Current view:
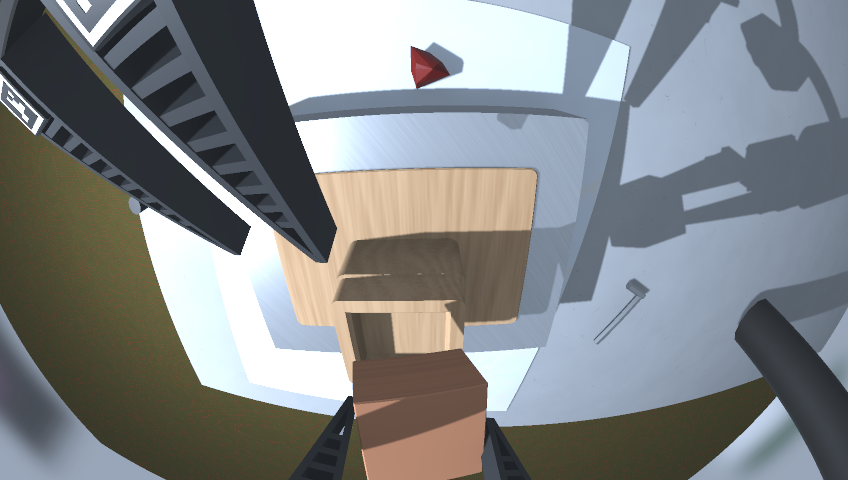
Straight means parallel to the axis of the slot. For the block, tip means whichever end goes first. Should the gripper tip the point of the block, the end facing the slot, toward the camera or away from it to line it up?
Toward the camera

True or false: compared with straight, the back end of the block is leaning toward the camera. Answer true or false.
true

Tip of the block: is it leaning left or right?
Left.

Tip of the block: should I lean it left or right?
Right.

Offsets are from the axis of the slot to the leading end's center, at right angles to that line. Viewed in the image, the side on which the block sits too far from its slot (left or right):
Right

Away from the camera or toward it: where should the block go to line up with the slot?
Away from it

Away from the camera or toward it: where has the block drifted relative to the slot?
Toward it

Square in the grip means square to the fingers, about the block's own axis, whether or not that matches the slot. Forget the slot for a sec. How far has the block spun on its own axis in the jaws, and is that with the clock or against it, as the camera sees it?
17 degrees against the clock
